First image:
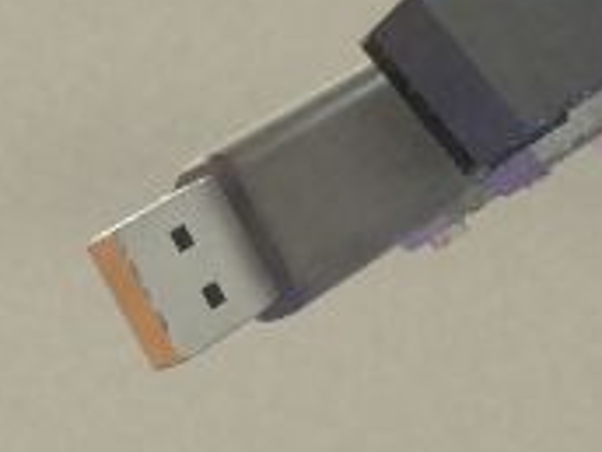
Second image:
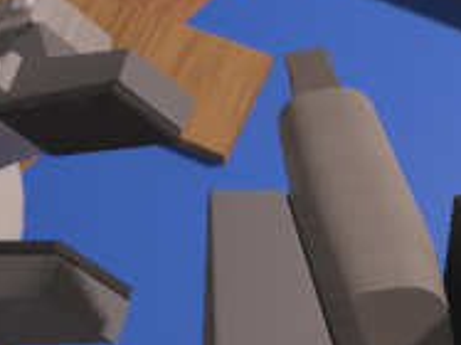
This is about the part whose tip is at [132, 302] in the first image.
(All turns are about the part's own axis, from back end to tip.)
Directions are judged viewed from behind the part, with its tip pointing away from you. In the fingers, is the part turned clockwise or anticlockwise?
Anticlockwise
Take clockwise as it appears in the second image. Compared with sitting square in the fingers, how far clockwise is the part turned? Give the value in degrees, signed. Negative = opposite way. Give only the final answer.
-12.6
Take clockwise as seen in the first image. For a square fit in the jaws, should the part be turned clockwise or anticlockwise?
Anticlockwise
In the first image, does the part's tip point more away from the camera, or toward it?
Toward
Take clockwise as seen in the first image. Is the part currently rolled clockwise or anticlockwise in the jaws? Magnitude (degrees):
Clockwise, 12.6 degrees
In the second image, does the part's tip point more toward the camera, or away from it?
Away
